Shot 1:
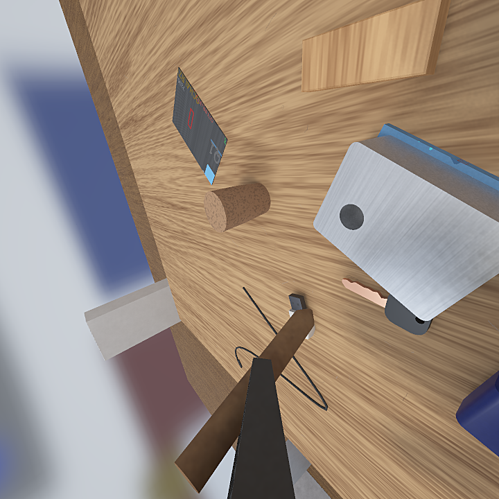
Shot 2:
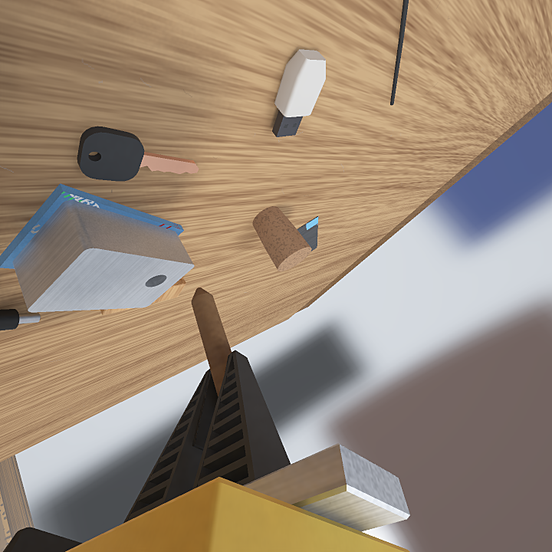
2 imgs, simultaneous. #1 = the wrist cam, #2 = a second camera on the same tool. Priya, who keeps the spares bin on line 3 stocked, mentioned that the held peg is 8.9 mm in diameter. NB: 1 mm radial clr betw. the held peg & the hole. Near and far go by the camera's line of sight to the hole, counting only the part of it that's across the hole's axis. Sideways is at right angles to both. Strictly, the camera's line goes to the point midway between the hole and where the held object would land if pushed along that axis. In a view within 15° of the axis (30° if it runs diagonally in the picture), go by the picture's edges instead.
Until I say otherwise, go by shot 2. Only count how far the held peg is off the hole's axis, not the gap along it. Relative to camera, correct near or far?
Far
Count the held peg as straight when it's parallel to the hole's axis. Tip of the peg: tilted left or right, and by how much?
Right by 10°
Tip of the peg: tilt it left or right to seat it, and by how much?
Left by 10°
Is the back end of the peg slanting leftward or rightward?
It slants leftward.
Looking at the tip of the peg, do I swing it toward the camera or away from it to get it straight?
Toward
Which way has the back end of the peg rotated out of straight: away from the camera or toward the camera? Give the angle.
Toward the camera, 10°
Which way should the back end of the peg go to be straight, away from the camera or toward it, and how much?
Away from the camera, 10 degrees.
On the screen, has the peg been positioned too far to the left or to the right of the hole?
It has been positioned too far to the right.
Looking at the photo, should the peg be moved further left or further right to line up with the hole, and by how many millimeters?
Further left, 15.0 mm
